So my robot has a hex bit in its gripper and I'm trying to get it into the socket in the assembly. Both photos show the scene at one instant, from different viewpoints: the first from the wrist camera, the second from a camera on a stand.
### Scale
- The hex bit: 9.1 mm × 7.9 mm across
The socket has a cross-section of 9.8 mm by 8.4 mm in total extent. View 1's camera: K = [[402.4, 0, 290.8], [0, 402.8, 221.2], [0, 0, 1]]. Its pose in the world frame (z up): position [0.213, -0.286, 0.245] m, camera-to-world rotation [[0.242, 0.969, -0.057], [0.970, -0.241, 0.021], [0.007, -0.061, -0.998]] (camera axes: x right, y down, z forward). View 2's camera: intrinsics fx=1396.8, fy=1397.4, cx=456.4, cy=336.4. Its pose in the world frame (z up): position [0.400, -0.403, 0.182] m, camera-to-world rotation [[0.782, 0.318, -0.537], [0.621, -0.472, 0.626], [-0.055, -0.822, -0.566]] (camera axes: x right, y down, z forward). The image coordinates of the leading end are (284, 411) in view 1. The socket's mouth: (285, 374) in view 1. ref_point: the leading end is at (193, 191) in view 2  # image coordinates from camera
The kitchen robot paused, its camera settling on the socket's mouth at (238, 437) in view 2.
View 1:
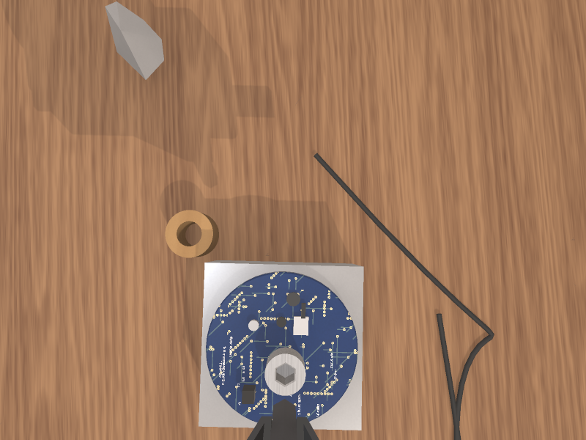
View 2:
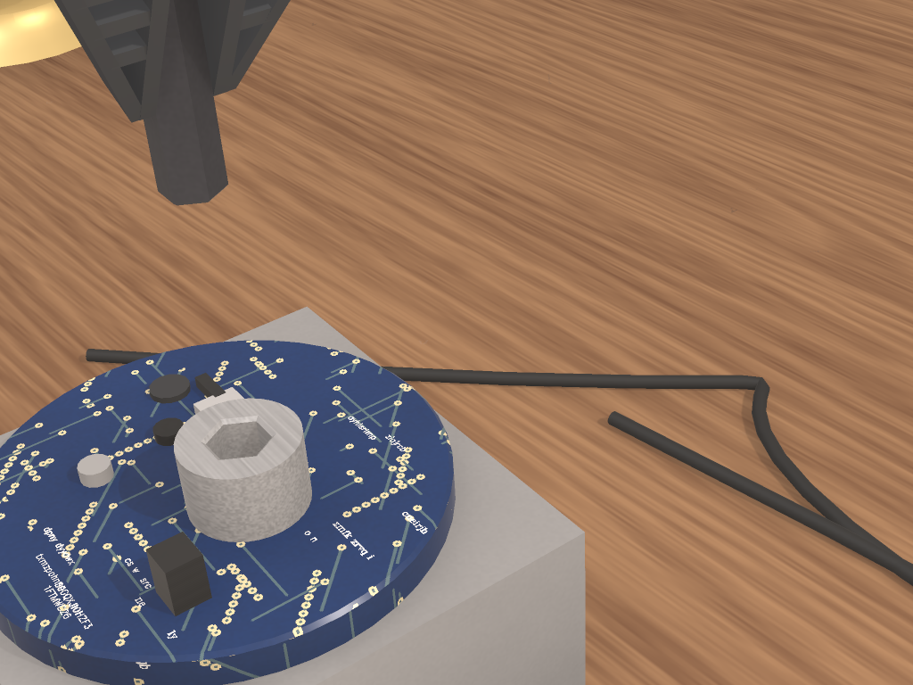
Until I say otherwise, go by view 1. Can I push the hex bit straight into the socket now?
Yes. It's lined up and straight, so push it straight in.
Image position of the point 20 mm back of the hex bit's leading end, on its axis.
(283, 437)
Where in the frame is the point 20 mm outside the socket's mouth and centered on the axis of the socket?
(284, 390)
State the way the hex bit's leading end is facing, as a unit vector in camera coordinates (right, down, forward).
[-0.01, 0.07, 1.00]
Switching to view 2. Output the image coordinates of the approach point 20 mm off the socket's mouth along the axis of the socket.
(217, 324)
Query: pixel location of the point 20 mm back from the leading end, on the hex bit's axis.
(166, 46)
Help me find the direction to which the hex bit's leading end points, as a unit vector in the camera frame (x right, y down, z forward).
[0.06, 0.82, 0.56]
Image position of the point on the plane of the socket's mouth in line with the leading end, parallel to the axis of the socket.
(238, 437)
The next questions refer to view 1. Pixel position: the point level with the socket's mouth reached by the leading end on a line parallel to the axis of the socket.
(285, 374)
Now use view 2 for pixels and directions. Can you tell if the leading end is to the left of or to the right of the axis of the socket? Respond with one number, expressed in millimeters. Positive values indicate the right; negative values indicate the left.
+0.1
